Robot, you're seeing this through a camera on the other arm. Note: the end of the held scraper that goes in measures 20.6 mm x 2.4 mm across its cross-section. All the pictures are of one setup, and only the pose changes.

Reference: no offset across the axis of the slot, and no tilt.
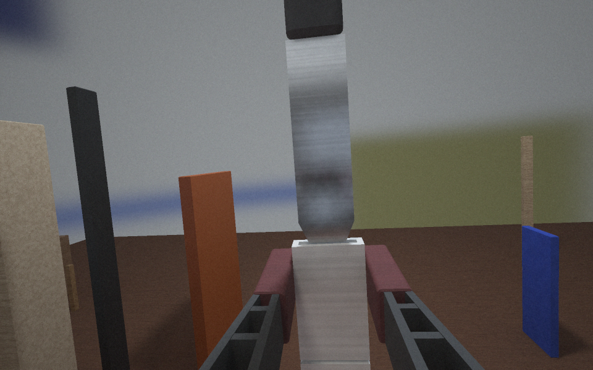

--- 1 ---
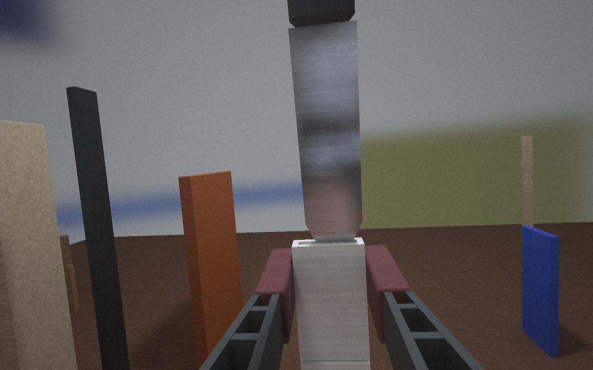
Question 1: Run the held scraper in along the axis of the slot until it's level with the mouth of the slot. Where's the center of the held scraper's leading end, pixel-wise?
[334, 241]

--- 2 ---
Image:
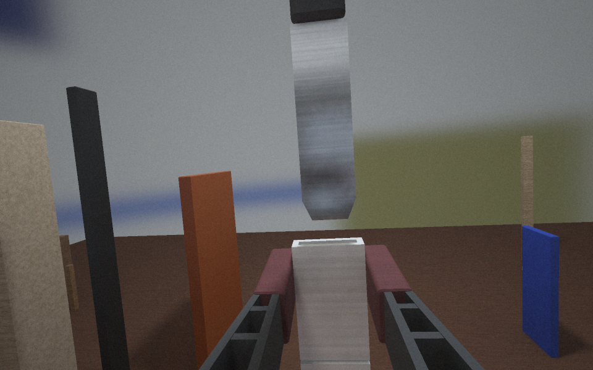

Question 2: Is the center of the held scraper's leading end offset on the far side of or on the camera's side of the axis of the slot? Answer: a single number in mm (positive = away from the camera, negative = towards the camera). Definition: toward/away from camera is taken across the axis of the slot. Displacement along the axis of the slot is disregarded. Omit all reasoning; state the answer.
5.4

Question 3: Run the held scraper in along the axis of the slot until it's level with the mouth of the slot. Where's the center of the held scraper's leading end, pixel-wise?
[331, 237]

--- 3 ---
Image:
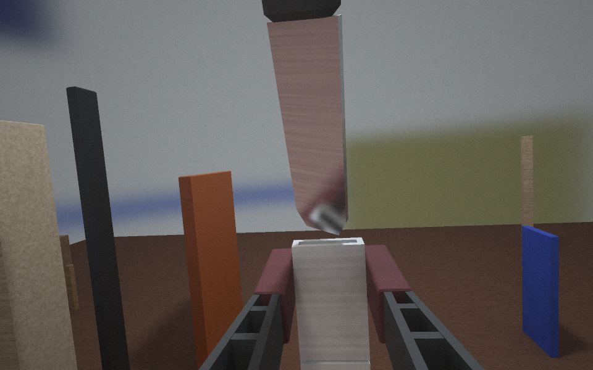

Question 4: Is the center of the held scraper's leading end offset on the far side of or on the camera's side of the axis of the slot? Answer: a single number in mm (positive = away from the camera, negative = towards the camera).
5.3

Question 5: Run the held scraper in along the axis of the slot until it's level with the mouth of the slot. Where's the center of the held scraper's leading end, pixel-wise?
[323, 238]

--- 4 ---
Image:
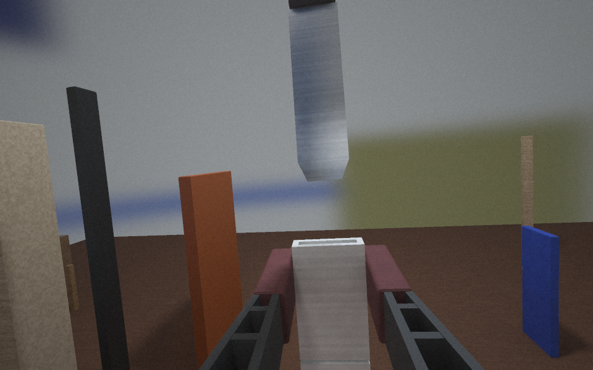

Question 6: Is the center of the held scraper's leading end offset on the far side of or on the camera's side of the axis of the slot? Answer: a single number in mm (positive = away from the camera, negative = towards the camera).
10.7

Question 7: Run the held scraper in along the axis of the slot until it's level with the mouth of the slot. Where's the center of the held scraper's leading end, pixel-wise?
[327, 233]

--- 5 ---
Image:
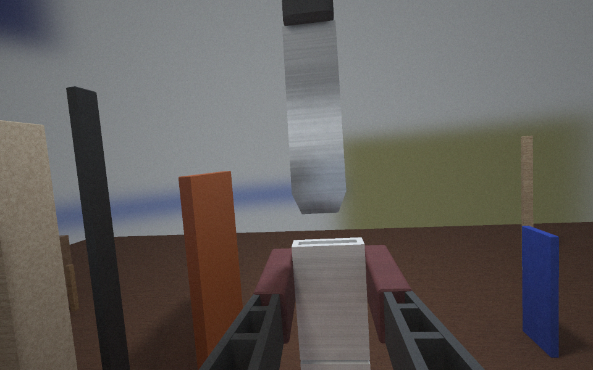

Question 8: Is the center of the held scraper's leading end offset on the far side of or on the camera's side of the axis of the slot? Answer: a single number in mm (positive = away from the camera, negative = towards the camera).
2.3

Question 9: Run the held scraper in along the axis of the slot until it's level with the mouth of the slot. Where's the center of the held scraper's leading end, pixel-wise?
[321, 240]

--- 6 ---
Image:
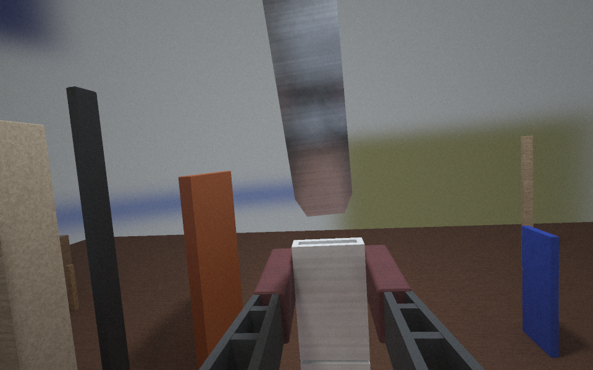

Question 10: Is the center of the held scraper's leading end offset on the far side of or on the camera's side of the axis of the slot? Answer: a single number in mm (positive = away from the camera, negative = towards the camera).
-0.1

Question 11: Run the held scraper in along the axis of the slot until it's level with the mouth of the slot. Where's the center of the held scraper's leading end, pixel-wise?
[327, 242]

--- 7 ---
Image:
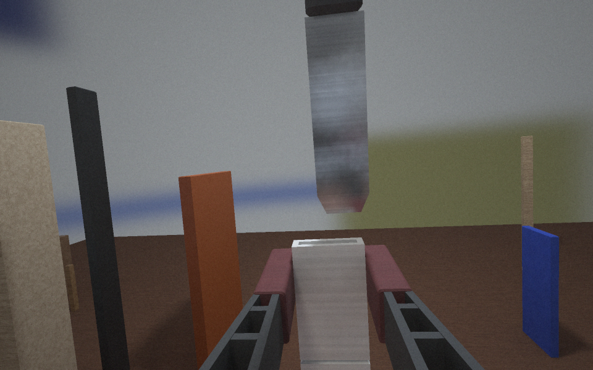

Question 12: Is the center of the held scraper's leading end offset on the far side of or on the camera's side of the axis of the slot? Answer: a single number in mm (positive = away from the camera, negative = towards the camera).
11.4

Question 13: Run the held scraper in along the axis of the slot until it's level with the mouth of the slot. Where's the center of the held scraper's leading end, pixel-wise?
[344, 232]
